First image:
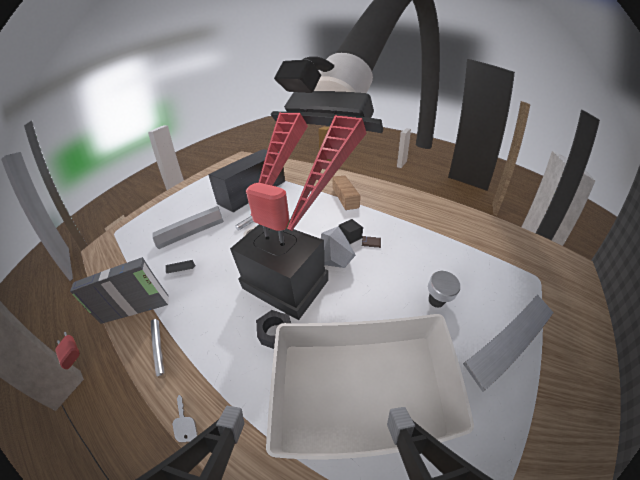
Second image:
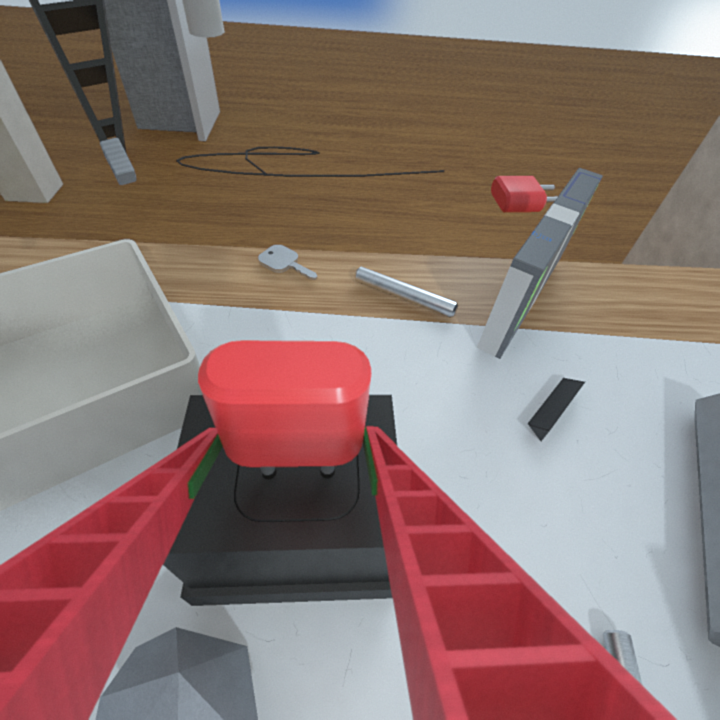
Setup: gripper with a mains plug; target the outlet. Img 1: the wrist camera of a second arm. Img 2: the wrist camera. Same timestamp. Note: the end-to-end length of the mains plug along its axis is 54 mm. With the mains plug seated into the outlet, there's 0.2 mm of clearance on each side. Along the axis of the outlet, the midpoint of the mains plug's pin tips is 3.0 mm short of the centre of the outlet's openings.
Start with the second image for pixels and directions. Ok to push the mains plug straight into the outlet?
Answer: Yes. It's lined up and straight, so slide it straight in.
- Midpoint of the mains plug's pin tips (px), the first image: (274, 238)
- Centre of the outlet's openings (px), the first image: (274, 241)
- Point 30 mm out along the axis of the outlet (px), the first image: (269, 215)
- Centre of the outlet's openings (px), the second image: (298, 472)
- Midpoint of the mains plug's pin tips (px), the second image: (298, 468)
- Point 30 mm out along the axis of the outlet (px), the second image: (292, 425)
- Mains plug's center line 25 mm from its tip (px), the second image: (293, 429)
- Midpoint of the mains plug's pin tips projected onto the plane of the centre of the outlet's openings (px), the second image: (298, 472)
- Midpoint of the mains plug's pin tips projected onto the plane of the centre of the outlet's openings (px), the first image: (275, 240)
